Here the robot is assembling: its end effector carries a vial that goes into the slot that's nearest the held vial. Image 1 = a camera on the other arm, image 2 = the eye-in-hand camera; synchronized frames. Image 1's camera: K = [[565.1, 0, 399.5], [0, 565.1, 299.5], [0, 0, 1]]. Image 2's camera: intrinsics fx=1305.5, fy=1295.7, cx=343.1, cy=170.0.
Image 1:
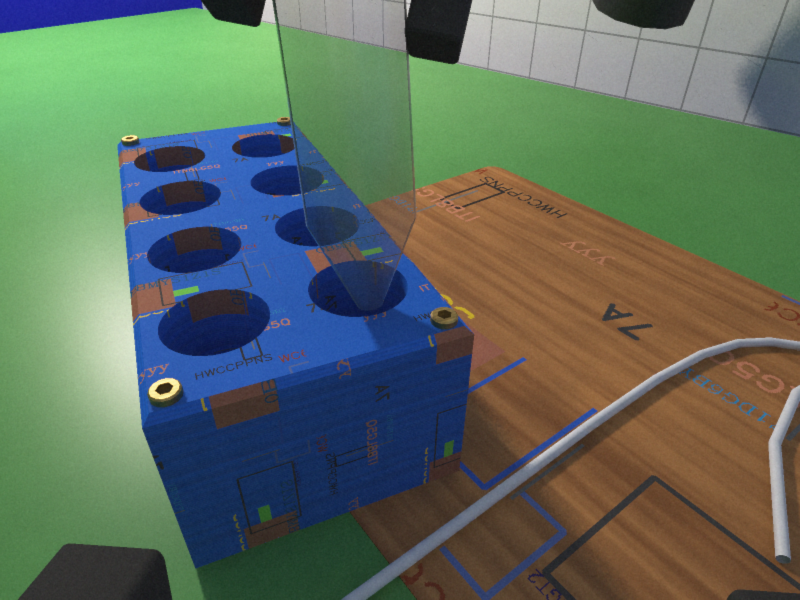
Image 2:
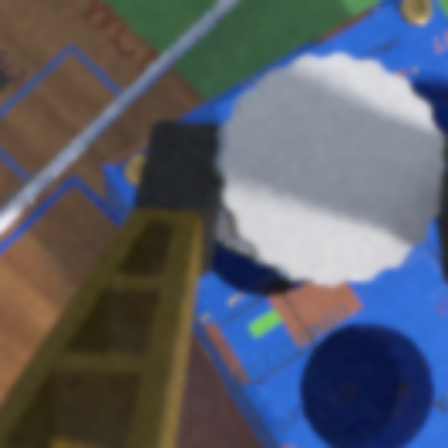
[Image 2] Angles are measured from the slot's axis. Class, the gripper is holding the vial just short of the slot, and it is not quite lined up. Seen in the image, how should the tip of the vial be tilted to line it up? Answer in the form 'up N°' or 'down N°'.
down 6°
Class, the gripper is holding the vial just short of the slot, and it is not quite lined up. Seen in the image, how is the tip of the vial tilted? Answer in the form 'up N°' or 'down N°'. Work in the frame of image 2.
up 6°
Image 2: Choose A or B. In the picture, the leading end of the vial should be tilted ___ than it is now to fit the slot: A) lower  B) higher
A
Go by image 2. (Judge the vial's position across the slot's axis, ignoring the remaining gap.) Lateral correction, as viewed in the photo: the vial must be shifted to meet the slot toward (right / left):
Right
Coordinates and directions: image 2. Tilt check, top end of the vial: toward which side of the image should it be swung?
Left
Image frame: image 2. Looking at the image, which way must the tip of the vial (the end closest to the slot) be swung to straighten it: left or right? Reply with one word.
right
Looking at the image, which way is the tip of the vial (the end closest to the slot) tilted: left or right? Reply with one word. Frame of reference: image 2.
left
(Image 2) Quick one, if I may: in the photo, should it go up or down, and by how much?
Down, 7.9 mm
